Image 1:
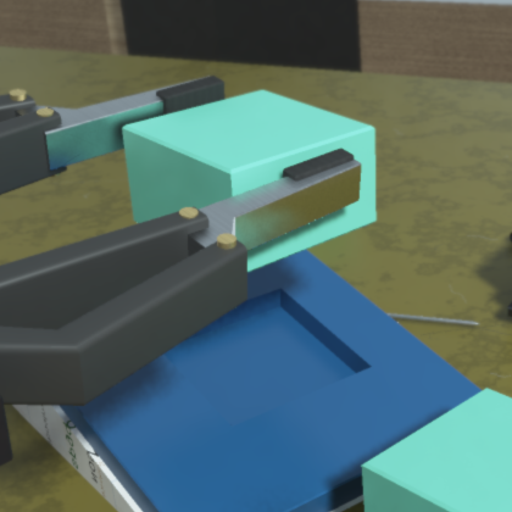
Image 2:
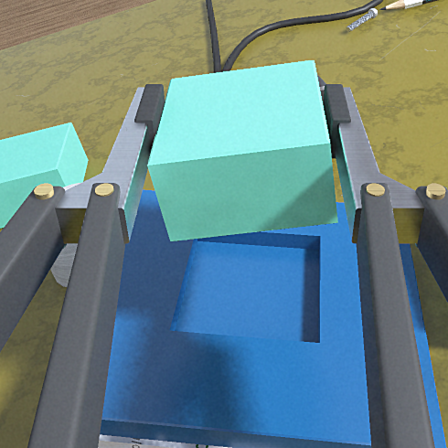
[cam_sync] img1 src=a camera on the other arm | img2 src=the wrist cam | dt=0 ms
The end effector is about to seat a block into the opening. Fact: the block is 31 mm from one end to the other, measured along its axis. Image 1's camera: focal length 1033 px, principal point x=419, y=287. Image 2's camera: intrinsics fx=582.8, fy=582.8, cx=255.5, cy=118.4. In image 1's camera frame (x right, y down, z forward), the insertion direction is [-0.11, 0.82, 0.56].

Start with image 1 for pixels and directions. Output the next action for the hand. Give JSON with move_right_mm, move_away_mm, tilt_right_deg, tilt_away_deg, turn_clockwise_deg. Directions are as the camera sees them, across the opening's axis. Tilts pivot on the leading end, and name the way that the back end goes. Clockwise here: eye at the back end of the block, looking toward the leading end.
{"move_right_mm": 2.1, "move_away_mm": 2.9, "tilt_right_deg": 5, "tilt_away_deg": -7, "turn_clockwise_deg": 6}
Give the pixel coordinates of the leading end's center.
x=255, y=223
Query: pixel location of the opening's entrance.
x=258, y=351
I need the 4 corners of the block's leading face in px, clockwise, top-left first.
x=138, y=223, x=268, y=180, x=372, y=223, x=239, y=275
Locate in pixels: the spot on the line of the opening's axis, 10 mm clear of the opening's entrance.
x=259, y=326
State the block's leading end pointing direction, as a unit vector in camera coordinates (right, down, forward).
[-0.01, 0.89, 0.46]
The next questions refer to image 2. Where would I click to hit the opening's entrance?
x=251, y=279
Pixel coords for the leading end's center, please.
x=254, y=182
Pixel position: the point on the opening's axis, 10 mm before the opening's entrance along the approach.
x=251, y=260
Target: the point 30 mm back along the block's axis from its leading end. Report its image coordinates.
x=239, y=107
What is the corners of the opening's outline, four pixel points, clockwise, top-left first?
x=196, y=227, x=320, y=236, x=319, y=343, x=169, y=330
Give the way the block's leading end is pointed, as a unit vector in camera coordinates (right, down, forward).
[0.15, 0.84, 0.52]
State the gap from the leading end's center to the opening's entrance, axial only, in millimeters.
51.3 mm
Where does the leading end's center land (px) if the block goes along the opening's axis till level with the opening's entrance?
x=254, y=285
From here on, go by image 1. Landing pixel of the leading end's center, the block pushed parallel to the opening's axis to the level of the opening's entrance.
x=252, y=356
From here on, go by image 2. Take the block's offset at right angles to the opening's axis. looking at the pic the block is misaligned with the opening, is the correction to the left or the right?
to the left
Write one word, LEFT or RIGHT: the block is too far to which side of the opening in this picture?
RIGHT
